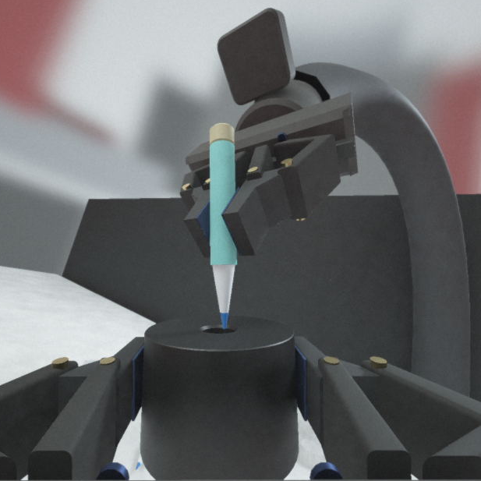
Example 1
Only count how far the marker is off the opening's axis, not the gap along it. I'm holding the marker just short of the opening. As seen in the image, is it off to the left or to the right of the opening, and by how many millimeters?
To the right, 2.3 mm
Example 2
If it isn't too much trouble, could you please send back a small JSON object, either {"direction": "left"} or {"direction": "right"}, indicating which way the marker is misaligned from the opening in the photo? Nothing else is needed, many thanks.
{"direction": "right"}
